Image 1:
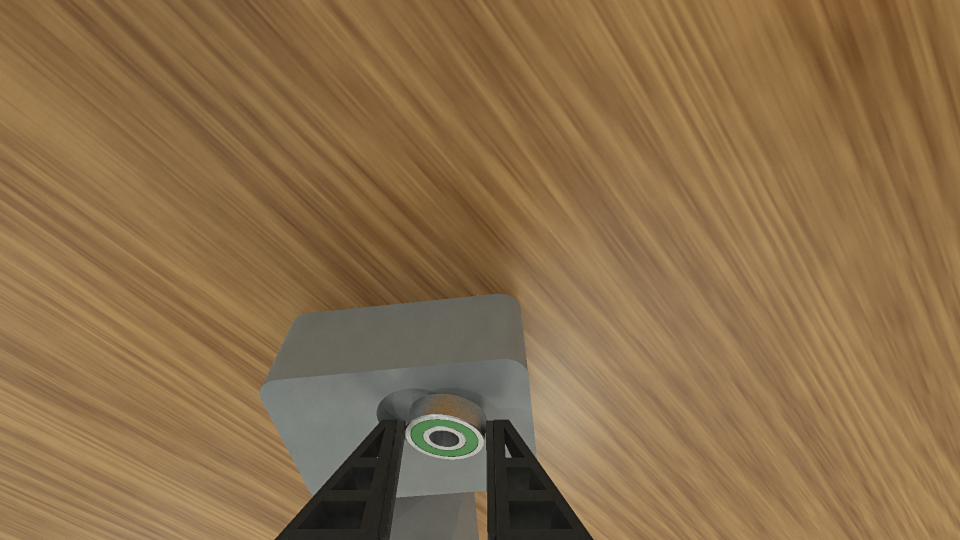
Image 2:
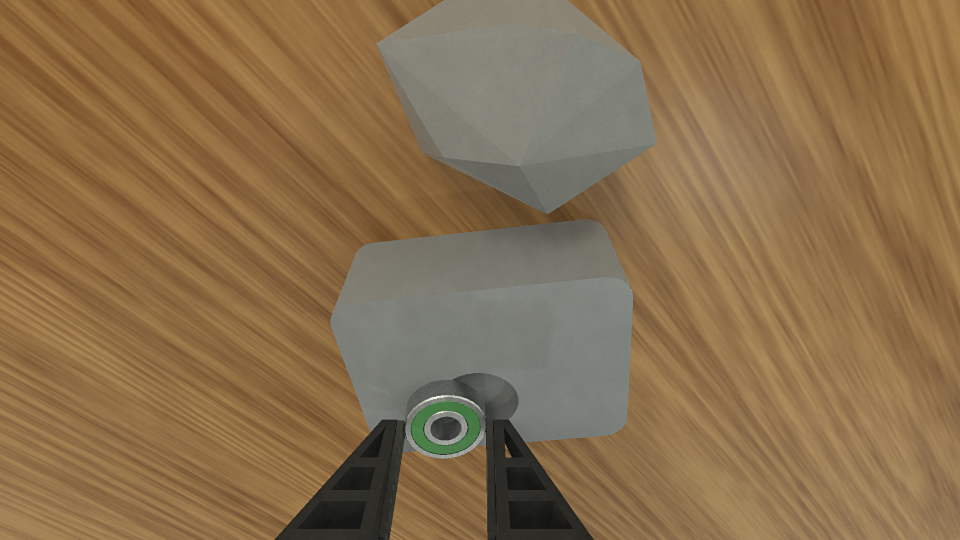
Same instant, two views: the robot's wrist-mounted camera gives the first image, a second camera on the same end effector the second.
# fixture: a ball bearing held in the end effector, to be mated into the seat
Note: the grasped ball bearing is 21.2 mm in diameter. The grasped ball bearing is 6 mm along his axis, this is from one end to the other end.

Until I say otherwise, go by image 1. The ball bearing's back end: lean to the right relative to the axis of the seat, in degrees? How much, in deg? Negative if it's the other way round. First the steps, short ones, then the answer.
Leading end at (447, 417)
10 mm back along its center line: (442, 451)
If it were straight, that would be at (445, 448)
The difference has a component of 3.2 px to the left
At about 3.93 px/mm, that's 3.2 / 3.93 = 0.8 mm
Its back end leans asin(0.8 / 10) = 5° that way, so its leading end points to the right
Answer: -5
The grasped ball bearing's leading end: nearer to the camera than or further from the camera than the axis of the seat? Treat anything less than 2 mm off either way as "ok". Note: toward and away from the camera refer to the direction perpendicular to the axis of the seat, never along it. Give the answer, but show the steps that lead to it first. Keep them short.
Image 1: leading end at (447, 417), seat at (415, 416)
Image 2: leading end at (445, 411), seat at (478, 402)
Let g be the gap along the axis, d the offset away from image 1's camera, and s the offset to the right in image 1
s ≈ 8.7 mm
In image 1 it looks -0.6 mm out along the axis: 0.76 g + 0.64 d - 0.03 s = -0.6
In image 2 it looks 2.5 mm out along the axis: 0.74 g - 0.66 d - 0.08 s = 2.5
Solving: g = 1.9 mm, d = -2.7 mm
Answer: Nearer
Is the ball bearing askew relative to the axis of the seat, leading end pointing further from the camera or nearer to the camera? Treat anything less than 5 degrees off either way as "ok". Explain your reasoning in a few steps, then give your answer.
Leading end at (447, 417)
10 mm back along its center line: (442, 451)
If it were straight, that would be at (445, 448)
The difference has a component of 3.5 px further from the camera
At about 2.51 px/mm, that's 3.5 / 2.51 = 1.4 mm
Its back end leans asin(1.4 / 10) = 8° that way, so its leading end points nearer to the camera
Answer: Nearer
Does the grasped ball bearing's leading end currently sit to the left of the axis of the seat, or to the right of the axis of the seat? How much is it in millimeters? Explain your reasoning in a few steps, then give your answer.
Leading end at (447, 417), seat at (415, 416)
Gap along the axis ≈ 1.9 mm
Pushed straight in, it lands at (448, 412)
Its miss has a component of 31.7 px to the right
Scale that way ≈ 3.65 px/mm
Offset = 31.7 / 3.65 = 8.7 mm
Answer: 8.7 mm right
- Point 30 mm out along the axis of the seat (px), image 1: (401, 521)
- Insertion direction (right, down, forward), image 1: [0.00, -0.55, 0.84]
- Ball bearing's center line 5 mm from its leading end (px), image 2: (445, 424)
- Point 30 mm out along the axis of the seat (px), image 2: (478, 507)
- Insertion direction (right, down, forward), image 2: [0.00, -0.55, 0.84]
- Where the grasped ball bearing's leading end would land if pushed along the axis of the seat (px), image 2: (445, 406)
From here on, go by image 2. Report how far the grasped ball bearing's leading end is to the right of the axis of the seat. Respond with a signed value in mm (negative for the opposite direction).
-8.9
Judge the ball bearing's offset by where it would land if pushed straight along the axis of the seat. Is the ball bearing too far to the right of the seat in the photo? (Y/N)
N
